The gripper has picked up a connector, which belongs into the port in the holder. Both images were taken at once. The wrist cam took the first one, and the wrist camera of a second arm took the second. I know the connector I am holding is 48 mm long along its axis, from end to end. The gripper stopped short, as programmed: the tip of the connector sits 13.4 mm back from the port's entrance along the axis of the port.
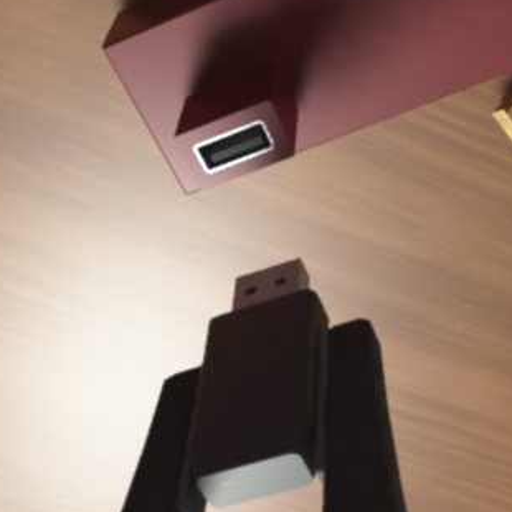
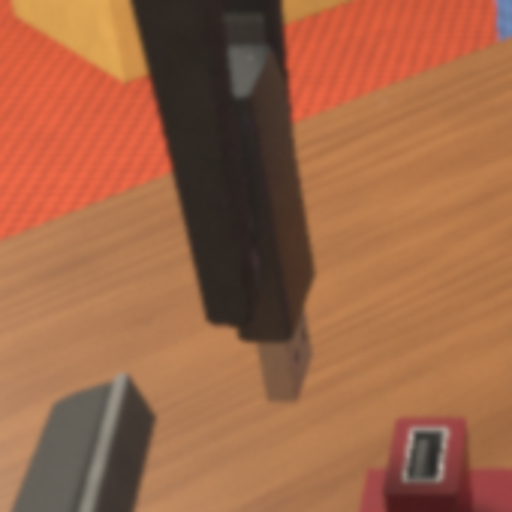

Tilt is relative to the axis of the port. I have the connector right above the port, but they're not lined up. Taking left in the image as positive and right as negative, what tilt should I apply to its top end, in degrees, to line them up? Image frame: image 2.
-2°
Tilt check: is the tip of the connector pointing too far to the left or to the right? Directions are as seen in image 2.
right
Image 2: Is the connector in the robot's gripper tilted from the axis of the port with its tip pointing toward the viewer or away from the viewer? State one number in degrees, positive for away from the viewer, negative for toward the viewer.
-1
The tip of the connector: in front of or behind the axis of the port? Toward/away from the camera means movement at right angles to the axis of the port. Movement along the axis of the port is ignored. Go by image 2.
Behind
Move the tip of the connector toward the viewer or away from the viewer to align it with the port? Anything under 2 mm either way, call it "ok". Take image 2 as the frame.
Toward
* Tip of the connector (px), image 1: [272, 277]
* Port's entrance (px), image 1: [234, 147]
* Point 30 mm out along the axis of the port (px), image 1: [216, 239]
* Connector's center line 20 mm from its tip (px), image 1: [266, 350]
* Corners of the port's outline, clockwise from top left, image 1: [195, 147], [260, 122], [273, 146], [208, 171]
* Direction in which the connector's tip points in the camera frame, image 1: [-0.01, -0.66, 0.75]
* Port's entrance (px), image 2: [425, 454]
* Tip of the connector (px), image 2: [290, 378]
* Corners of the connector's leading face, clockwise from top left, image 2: [283, 355], [313, 354], [298, 402], [266, 402]
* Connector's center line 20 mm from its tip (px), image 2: [269, 259]
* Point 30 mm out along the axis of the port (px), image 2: [409, 281]
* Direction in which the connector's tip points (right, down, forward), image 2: [0.08, 0.82, 0.57]
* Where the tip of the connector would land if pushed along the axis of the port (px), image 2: [301, 452]
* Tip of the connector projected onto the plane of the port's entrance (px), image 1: [277, 236]
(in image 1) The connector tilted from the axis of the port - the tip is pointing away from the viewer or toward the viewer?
Toward
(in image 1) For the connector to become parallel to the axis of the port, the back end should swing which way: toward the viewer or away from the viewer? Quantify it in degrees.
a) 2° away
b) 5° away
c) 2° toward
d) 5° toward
c
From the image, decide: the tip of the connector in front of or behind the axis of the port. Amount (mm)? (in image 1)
Behind, 16.0 mm
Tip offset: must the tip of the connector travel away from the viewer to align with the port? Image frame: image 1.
No
